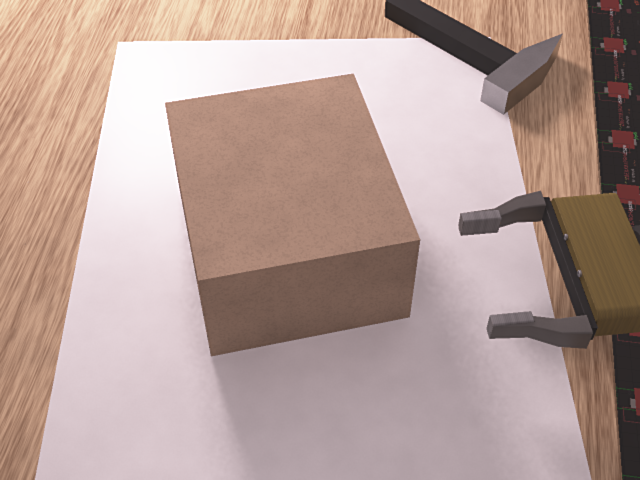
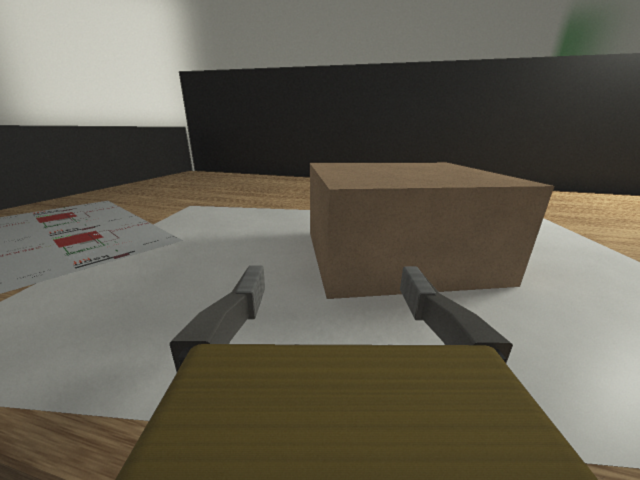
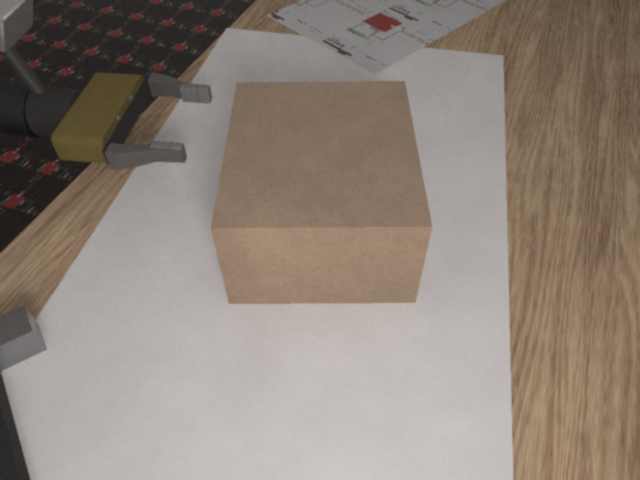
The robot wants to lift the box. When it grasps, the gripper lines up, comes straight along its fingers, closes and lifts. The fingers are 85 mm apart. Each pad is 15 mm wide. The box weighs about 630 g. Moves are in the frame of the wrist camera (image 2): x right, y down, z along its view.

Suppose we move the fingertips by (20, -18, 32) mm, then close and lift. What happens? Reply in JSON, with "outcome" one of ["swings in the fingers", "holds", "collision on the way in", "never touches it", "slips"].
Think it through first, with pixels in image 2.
Open fingertips: (300, 246) and (415, 247)
Their height above the table: 51 mm
Way in: clear.
Between the pads: nothing. They close 7 mm short of it.
Answer: {"outcome": "never touches it"}

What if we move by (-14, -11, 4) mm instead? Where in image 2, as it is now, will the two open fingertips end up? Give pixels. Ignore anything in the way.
(243, 259) and (376, 260)

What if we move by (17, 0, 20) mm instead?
(294, 273) and (416, 274)
